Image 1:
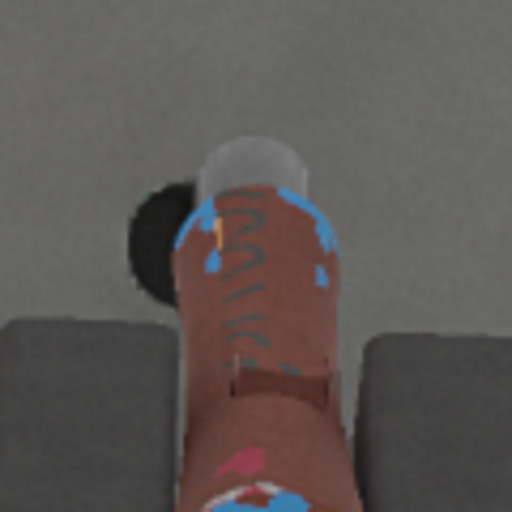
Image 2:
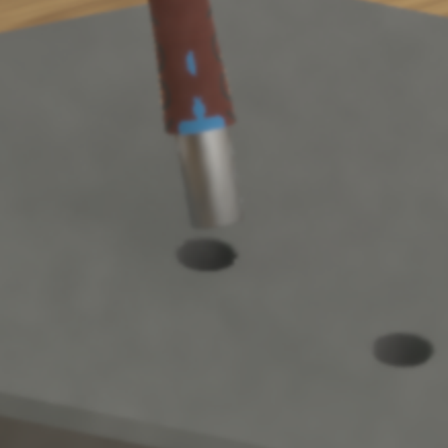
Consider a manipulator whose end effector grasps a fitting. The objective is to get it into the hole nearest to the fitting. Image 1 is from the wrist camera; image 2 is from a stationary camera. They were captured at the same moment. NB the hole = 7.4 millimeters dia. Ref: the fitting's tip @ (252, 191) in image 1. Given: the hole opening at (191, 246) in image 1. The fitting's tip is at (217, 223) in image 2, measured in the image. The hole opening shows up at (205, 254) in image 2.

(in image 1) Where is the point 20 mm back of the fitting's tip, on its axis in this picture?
(258, 319)

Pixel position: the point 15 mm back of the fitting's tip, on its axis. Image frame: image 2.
(196, 102)

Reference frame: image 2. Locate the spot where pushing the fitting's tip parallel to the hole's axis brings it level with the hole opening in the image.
(215, 268)

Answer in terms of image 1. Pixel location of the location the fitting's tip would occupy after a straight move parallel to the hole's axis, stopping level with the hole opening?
(225, 198)

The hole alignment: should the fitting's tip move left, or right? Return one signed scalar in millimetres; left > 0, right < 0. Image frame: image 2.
1.2

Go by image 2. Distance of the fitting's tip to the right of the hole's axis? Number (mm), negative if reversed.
1.2

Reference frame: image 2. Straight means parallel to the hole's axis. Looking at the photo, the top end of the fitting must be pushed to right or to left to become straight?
right

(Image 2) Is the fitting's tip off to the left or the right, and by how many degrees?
The right, 12.0°

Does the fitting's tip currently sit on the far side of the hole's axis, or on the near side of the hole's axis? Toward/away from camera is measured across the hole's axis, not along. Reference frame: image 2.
Near side

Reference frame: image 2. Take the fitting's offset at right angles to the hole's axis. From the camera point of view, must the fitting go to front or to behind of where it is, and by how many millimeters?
To behind, 3.2 mm

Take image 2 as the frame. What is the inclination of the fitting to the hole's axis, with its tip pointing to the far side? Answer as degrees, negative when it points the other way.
-21.9
